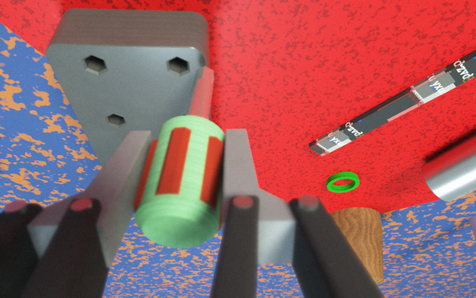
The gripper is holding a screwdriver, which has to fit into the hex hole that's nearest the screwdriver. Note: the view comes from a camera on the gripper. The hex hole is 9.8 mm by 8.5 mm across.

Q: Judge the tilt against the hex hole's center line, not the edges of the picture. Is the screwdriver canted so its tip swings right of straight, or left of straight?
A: Right
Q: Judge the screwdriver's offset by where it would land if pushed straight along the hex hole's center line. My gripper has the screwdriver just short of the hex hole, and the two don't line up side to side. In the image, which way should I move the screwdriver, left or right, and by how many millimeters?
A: Left, 12.6 mm
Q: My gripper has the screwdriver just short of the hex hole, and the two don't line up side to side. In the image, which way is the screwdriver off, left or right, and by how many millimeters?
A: Right, 12.6 mm
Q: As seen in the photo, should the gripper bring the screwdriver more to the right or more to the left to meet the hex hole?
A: It should bring it more to the left.
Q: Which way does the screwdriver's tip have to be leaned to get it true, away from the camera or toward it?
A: Toward
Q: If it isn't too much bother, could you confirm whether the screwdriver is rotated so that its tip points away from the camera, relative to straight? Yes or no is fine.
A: Yes
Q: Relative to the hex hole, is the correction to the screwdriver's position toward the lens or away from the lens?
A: Away from the lens
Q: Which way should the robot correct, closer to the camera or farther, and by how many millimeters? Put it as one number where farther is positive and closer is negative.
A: +2.3 mm
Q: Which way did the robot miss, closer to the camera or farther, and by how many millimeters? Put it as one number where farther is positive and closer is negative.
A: -2.3 mm
